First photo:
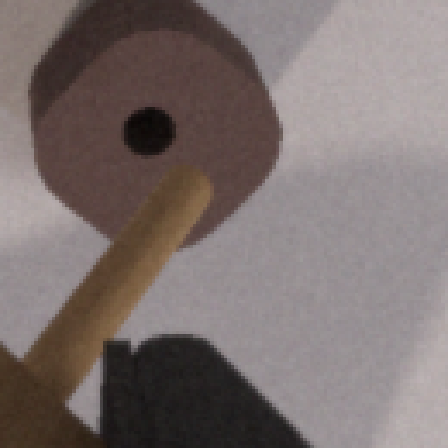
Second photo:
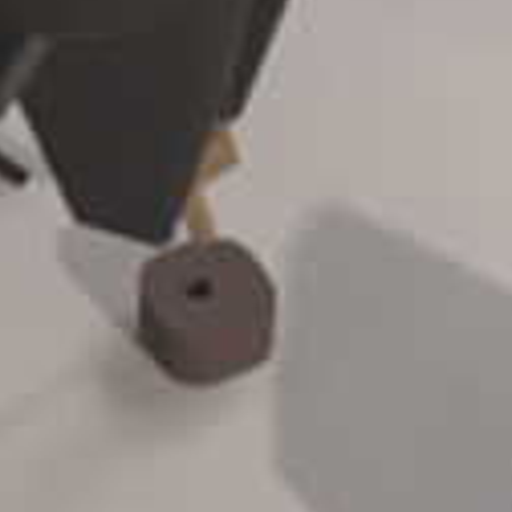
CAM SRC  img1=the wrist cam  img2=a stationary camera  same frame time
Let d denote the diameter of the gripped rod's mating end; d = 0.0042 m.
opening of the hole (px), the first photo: (149, 132)
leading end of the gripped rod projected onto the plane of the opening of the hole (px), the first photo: (173, 130)
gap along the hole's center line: 10 mm
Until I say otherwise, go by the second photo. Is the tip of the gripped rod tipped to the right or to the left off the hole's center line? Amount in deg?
right, 7°
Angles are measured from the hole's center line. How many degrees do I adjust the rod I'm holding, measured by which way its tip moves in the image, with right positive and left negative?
-7°
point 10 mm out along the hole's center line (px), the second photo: (198, 243)
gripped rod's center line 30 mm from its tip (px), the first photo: (37, 389)
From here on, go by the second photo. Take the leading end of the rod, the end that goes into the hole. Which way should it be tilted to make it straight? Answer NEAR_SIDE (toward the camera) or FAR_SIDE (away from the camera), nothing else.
NEAR_SIDE
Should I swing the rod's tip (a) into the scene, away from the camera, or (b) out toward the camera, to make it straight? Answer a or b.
b
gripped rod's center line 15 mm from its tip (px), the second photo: (190, 201)
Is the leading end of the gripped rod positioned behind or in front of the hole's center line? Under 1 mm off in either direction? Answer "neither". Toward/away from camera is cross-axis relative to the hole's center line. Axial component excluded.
behind
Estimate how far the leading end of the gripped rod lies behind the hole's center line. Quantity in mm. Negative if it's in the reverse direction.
+2
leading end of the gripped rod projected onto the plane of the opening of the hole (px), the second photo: (201, 278)
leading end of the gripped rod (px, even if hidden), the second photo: (202, 233)
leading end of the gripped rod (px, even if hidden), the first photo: (189, 185)
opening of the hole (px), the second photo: (196, 288)
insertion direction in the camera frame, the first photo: [-0.01, -0.57, 0.82]
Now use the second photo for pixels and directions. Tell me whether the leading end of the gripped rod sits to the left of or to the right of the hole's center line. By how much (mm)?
right, 1 mm
